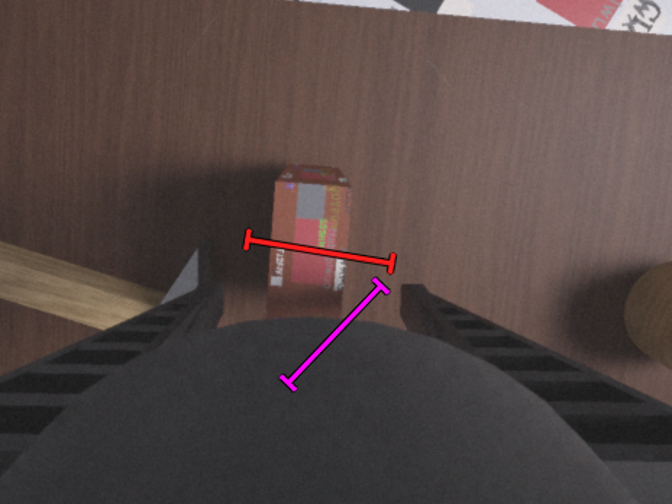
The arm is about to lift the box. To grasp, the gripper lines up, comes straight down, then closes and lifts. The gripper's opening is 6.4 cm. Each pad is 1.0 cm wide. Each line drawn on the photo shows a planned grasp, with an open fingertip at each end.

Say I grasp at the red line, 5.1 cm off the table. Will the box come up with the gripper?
Yes.
